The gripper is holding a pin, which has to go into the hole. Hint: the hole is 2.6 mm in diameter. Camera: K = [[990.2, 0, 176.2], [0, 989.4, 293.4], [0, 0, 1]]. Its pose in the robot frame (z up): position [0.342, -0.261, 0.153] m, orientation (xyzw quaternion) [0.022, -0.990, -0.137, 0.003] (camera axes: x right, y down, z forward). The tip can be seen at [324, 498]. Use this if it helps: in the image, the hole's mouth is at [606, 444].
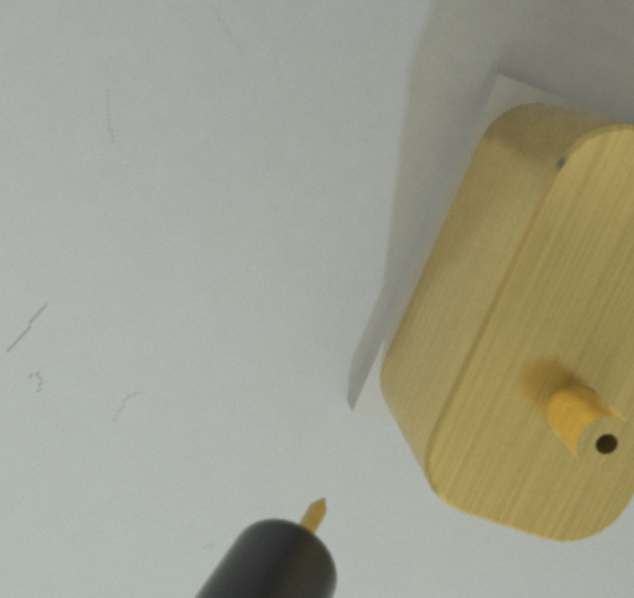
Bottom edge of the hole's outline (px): [605, 454]
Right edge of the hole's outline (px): [617, 444]
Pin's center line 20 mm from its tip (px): [272, 587]
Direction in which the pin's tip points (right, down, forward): [0.37, -0.23, 0.90]
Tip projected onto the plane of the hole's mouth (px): [315, 468]

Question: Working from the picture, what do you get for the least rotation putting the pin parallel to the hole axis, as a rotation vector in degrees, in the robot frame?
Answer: [0, -22, 0]

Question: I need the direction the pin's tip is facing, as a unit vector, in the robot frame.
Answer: [-0.37, 0.01, -0.93]

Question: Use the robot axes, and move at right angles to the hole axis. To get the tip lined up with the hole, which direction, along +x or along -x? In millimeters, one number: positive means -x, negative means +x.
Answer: 34

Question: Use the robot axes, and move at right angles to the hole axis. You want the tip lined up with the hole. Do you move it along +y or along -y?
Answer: -y

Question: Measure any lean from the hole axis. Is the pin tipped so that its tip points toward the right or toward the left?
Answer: Its tip points toward the right.

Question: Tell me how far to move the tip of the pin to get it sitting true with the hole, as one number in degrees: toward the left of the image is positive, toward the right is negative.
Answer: 22°

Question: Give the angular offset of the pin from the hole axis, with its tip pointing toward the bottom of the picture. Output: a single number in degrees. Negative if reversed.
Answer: 1

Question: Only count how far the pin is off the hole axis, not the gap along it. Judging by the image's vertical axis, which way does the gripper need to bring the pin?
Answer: Up

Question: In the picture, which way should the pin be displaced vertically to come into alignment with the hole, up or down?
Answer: Up
